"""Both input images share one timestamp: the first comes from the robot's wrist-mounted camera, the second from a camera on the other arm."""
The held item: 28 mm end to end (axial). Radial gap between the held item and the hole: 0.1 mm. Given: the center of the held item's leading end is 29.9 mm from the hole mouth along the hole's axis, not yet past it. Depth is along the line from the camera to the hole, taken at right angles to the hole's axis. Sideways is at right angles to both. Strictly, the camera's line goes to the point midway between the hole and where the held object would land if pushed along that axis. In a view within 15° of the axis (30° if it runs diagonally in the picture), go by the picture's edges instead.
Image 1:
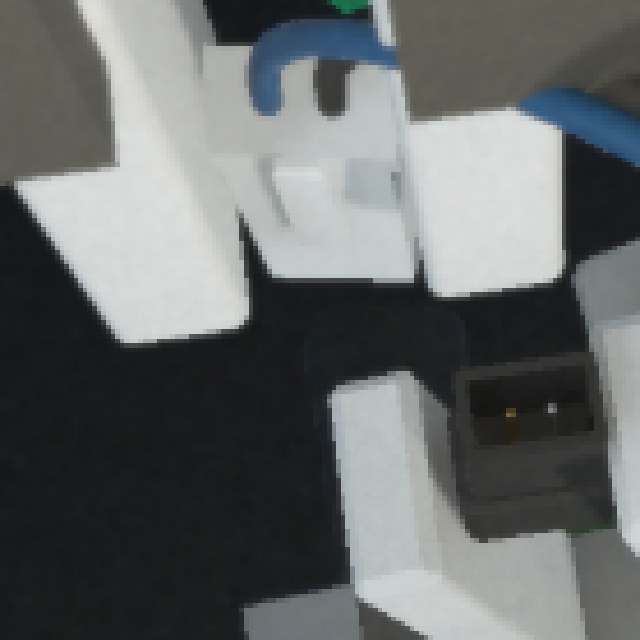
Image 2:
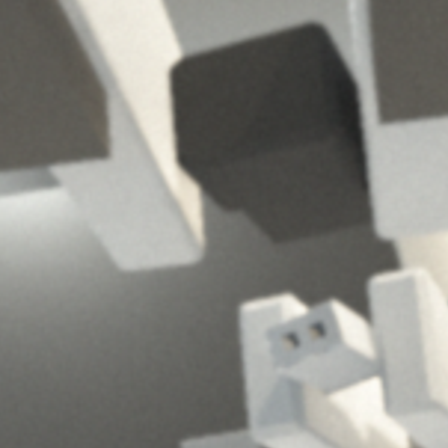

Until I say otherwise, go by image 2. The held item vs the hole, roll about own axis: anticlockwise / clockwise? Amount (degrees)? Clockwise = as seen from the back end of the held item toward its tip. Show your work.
Across its tip, its midline runs from (268, 349) to (339, 321)
Matched to the hole, that would run from (267, 343) to (341, 328)
So it's rolled about 10° clockwise
Answer: clockwise, 10°

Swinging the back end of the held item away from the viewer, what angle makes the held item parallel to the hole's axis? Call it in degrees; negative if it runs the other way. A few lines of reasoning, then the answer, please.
Tip at (303, 335)
20 mm back along its center line: (343, 356)
If it were straight, that would be at (344, 371)
The difference has a component of 11.7 px away from the viewer
At about 5.74 px/mm, that's 11.7 / 5.74 = 2.0 mm
Its back end leans asin(2.0 / 20) = 6° that way, so its tip points toward the viewer
Answer: -6

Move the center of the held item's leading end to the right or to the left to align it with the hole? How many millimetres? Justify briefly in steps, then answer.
Tip at (303, 335), hole at (324, 195)
Gap along the axis ≈ 29.9 mm
Pushed straight in, it lands at (221, 262)
Its miss has a component of 121.7 px to the left
Scale that way ≈ 8.57 px/mm
Offset = 121.7 / 8.57 = 14.2 mm
Answer: right, 14.2 mm

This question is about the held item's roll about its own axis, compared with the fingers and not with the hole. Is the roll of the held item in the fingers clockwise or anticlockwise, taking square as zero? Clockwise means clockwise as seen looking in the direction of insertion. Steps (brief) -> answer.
Across its tip, its midline runs from (268, 349) to (339, 321)
Square in the fingers, that would run from (267, 343) to (341, 328)
So it's rolled about 10° clockwise
Answer: clockwise

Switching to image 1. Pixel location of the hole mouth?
(530, 406)

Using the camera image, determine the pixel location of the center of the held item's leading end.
(346, 238)

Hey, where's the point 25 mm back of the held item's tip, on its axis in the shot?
(305, 117)

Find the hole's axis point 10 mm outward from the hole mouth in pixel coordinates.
(527, 368)

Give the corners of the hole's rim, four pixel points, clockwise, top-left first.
(466, 381), (584, 363), (595, 431), (476, 449)

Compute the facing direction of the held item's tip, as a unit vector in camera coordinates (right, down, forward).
[0.00, 0.07, 1.00]

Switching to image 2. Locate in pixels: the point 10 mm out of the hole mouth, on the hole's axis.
(349, 227)

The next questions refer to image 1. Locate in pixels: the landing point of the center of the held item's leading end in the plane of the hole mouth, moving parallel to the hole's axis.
(385, 373)
